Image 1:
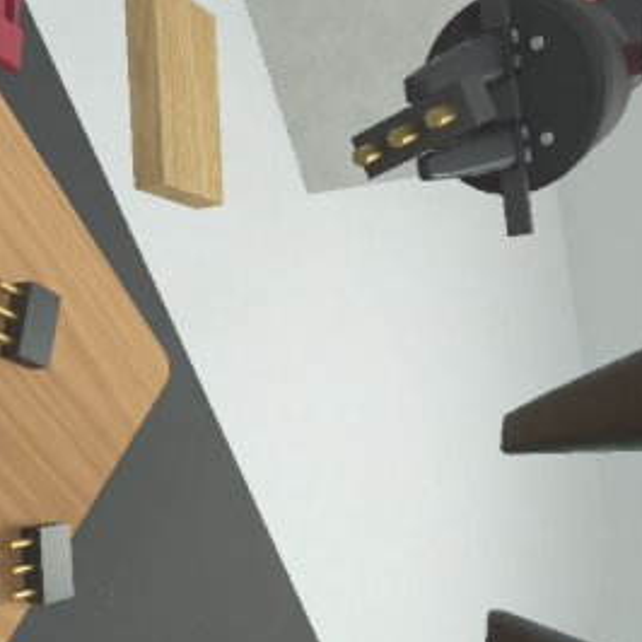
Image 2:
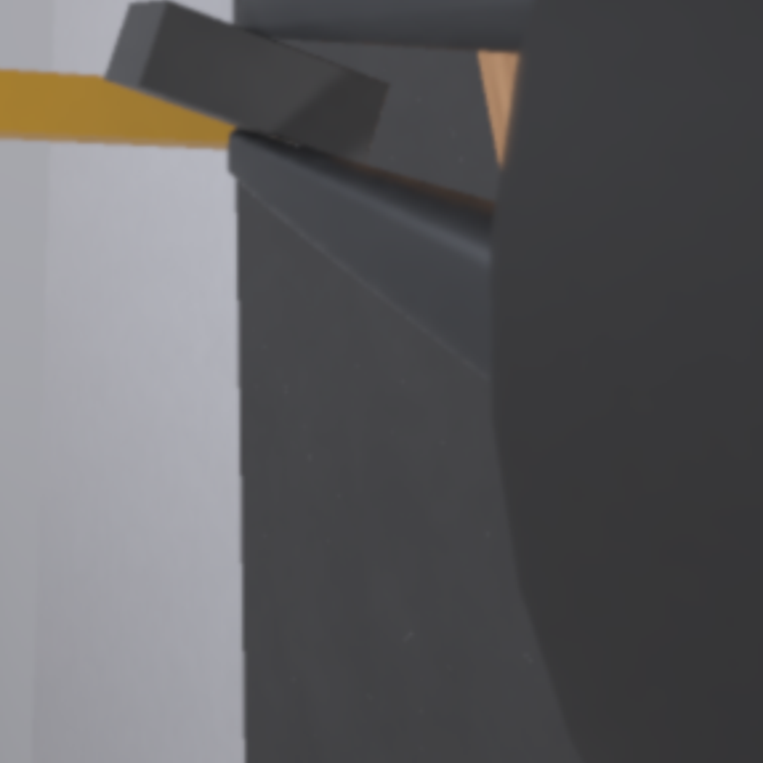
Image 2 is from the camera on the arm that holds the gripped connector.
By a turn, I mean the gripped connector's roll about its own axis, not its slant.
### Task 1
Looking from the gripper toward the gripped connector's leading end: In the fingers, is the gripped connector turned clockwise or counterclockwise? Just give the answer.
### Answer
clockwise
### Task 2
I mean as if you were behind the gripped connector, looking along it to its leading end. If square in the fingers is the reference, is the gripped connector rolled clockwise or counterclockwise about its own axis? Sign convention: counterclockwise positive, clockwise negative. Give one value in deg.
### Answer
-15
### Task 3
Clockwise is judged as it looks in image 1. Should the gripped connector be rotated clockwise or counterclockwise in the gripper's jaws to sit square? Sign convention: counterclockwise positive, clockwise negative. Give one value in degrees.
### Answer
-15
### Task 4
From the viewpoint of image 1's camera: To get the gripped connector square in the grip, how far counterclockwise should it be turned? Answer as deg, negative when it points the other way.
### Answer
-15
